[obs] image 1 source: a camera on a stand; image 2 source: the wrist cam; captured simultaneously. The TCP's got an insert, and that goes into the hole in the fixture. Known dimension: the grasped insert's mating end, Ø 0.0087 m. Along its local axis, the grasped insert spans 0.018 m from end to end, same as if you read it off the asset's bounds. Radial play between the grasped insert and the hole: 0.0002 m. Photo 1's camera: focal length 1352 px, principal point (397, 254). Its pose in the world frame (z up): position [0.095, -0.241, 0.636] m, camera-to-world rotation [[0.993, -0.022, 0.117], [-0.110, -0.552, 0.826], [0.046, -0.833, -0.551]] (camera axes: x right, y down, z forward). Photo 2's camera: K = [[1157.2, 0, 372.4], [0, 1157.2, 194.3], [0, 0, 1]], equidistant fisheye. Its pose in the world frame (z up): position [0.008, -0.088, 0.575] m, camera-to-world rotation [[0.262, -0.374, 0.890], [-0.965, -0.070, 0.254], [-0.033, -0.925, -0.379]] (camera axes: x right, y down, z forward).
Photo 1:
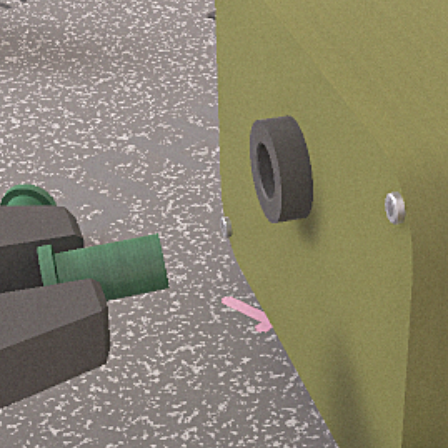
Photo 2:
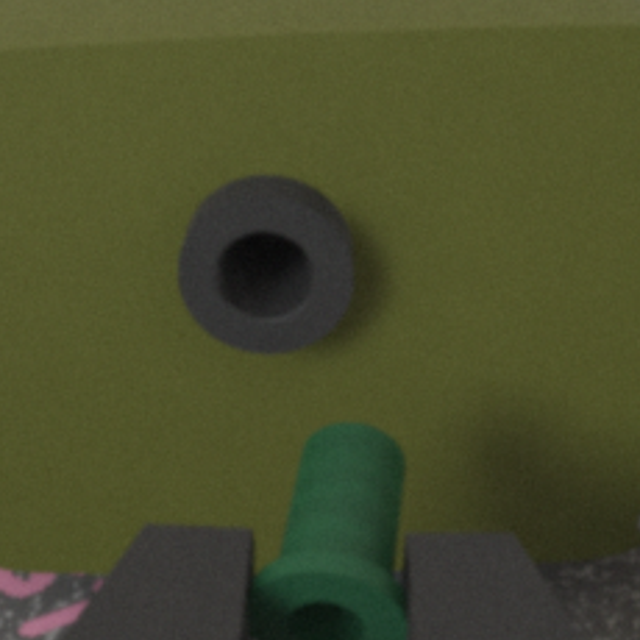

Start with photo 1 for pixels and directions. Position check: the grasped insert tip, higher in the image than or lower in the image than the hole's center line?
lower
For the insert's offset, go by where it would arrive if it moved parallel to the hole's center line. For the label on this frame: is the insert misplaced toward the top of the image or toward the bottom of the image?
Bottom
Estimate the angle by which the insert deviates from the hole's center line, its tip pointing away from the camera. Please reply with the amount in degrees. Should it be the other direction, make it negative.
-9
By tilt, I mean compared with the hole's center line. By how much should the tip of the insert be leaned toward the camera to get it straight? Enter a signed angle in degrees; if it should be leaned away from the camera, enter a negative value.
-9°
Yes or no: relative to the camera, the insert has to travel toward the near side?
No
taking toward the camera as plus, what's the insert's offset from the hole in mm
+2.4 mm
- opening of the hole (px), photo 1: (265, 172)
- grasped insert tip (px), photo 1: (163, 260)
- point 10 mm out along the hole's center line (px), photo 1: (204, 181)
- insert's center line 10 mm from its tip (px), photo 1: (99, 273)
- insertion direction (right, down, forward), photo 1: [0.92, -0.17, 0.34]
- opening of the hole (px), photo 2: (265, 277)
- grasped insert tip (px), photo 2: (353, 462)
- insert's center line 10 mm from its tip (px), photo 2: (339, 547)
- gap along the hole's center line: 19.1 mm
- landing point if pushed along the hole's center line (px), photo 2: (353, 348)
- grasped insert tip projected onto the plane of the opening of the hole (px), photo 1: (280, 239)
